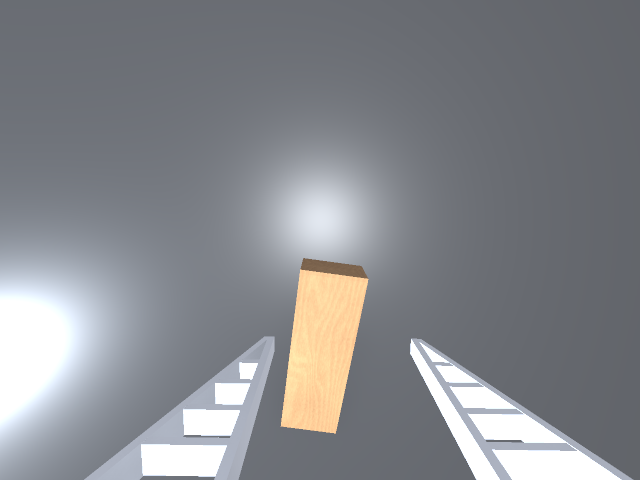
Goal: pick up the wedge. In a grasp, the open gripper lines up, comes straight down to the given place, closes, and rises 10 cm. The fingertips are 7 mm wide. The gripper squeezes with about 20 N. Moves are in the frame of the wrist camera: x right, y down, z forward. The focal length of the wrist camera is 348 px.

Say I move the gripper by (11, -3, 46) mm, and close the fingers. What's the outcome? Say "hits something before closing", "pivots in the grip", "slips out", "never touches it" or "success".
hits something before closing

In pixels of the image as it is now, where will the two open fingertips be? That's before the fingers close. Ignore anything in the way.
(304, 314) and (408, 316)
